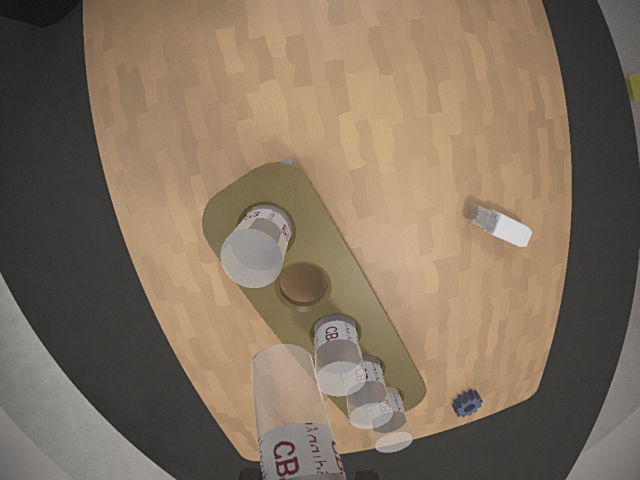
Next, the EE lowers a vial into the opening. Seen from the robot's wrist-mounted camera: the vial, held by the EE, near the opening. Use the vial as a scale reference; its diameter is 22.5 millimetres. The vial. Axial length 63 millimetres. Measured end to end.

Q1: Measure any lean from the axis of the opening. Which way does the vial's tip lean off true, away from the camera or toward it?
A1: Toward

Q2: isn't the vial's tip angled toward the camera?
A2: yes

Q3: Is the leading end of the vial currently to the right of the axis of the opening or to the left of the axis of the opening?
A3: left

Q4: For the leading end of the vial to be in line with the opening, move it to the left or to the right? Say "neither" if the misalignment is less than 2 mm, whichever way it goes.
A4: right

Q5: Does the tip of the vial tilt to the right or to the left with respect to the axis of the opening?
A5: left

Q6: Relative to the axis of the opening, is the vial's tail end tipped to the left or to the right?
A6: right

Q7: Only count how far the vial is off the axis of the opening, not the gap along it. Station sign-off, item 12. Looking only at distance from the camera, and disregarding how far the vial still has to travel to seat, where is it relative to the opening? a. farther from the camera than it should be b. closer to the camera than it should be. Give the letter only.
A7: a

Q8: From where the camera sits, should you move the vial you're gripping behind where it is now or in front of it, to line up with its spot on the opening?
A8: In front

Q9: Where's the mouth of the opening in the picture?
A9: (303, 287)

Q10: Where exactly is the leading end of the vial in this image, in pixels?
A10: (281, 362)

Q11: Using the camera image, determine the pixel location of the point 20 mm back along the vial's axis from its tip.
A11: (289, 408)

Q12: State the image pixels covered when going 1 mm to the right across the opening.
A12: 2.0

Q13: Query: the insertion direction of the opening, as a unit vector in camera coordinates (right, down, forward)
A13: [-0.02, -0.31, 0.95]

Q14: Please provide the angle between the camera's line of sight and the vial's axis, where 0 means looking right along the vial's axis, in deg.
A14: 52°

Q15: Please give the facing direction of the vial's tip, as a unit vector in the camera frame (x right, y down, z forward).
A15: [-0.22, -0.47, 0.85]

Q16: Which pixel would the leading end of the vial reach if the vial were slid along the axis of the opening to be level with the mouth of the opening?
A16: (289, 300)

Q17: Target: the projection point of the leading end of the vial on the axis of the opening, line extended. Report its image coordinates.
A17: (299, 347)
